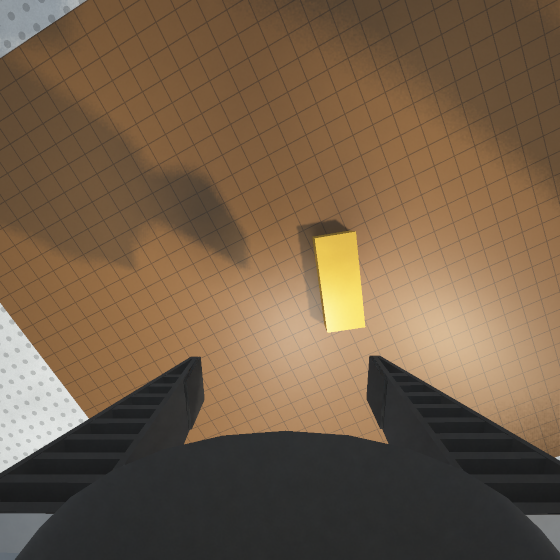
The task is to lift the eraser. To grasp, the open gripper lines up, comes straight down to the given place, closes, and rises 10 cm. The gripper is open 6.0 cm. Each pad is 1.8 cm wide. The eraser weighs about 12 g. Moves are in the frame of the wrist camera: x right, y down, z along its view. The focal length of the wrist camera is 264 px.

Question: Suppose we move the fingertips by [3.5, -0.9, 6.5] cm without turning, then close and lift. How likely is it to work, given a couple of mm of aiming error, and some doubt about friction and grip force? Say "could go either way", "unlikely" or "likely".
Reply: likely

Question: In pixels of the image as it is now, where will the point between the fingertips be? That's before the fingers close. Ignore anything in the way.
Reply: [339, 323]

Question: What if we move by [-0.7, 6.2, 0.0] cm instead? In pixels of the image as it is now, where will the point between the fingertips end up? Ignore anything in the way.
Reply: [266, 548]

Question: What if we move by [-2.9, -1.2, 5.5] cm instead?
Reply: [232, 321]
